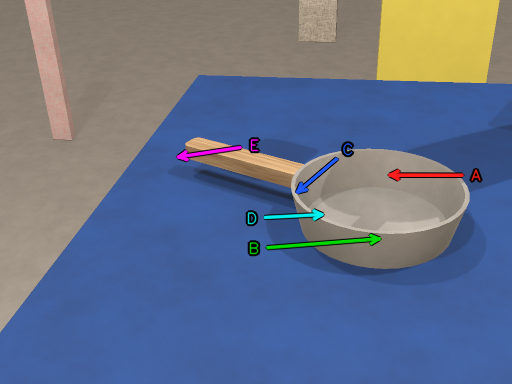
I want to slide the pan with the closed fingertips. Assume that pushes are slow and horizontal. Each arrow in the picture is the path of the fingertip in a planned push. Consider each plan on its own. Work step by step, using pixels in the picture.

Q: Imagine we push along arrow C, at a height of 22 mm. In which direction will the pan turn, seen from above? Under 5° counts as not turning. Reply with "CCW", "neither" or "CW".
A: Center of mass: [364, 208]
Path: [336, 158] to [297, 191]
Looking along the push, its line passes 54 mm right of the center of mass.
Pushing on the right turns it counterclockwise.
Answer: CCW

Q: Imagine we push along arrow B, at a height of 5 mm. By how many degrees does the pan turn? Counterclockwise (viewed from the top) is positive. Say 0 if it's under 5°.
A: Center of mass: [364, 208]
Path: [267, 247] to [378, 238]
Looking along the push, its line passes 36 mm right of the center of mass.
Pushing on the right turns it counterclockwise.
Answer: 40

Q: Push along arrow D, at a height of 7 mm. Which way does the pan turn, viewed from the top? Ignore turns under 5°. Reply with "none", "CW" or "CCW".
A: Center of mass: [364, 208]
Path: [265, 217] to [321, 214]
Looking along the push, its line passes 3 mm left of the center of mass.
That leaves almost no lever to turn it.
Answer: none
